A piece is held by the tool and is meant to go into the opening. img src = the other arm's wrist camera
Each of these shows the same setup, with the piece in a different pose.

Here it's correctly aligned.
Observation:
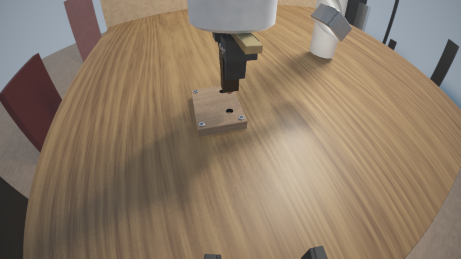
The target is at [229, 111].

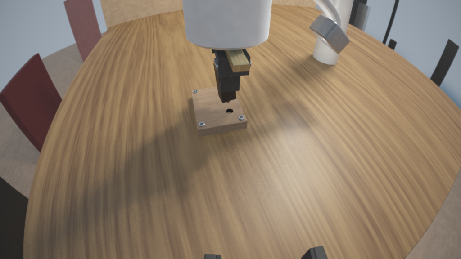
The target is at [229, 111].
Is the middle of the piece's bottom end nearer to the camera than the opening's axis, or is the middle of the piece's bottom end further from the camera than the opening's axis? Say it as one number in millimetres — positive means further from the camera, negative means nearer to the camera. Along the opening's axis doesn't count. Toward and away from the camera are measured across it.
2.7
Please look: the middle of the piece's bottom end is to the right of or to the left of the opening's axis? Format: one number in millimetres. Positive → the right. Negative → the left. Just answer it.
-1.8

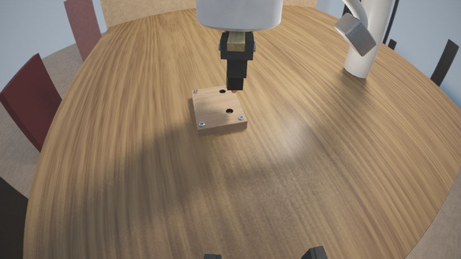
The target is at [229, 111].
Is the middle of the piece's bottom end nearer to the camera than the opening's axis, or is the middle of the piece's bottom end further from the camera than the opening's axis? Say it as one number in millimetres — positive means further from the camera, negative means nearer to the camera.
1.3
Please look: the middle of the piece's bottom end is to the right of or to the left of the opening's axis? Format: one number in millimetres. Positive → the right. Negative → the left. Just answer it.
4.5
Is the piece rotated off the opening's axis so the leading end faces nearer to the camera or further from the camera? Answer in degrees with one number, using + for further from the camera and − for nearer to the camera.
-7

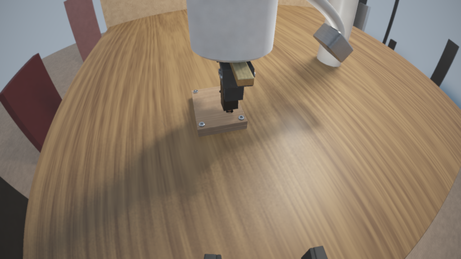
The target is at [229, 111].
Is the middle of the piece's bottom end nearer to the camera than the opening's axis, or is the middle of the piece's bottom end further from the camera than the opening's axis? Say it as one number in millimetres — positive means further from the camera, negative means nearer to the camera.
-2.4
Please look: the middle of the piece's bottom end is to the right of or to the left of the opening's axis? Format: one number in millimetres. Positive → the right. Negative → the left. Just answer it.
-0.2

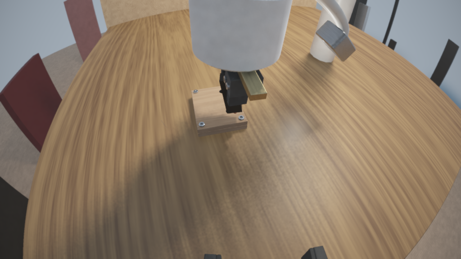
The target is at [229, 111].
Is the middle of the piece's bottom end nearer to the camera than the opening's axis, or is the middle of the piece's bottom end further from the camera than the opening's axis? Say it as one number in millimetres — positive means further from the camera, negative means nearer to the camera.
-9.1
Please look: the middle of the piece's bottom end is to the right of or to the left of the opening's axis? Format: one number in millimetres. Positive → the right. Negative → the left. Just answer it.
6.3

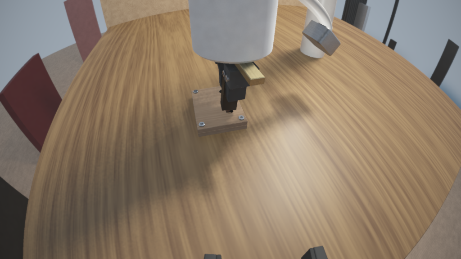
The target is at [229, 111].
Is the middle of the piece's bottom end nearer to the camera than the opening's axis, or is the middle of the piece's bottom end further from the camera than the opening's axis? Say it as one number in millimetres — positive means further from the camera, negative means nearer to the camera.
-0.6
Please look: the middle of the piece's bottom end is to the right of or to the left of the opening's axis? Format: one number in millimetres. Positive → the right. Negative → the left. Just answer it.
-2.1

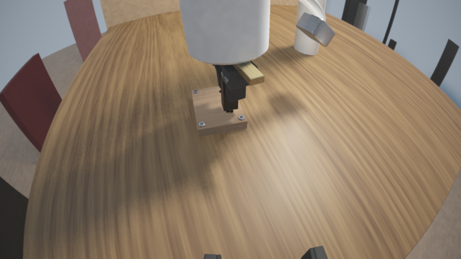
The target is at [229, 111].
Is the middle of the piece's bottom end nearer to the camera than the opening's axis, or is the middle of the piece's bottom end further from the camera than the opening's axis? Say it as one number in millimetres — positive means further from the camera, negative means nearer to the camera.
0.1
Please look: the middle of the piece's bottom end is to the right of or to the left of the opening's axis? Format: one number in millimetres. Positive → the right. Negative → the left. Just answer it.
0.1

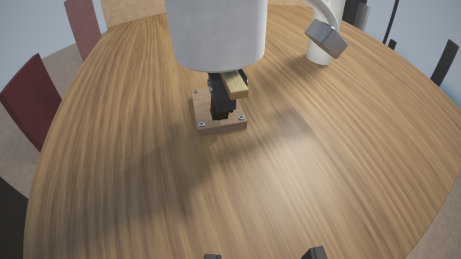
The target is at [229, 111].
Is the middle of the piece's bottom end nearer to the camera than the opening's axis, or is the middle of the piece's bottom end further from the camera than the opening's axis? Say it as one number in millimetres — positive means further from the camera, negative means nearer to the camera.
-18.2
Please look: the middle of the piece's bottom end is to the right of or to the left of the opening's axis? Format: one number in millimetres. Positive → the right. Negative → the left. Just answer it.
-11.9
